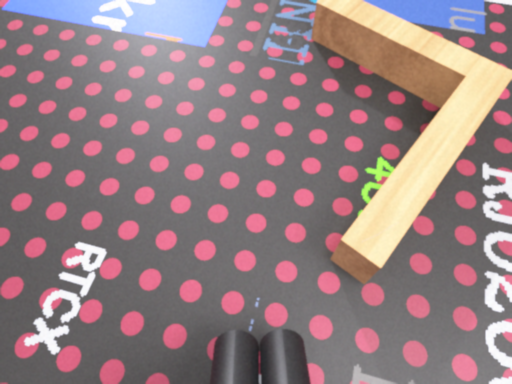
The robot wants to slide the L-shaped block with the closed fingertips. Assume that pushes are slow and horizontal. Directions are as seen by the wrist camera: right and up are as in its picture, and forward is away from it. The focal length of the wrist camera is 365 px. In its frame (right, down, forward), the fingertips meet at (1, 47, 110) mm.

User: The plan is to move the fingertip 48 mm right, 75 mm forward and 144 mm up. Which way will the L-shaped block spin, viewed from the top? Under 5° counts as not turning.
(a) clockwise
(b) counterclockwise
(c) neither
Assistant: a

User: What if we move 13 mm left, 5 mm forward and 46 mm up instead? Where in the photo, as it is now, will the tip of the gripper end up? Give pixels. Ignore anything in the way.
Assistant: (217, 192)

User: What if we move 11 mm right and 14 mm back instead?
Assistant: (299, 368)
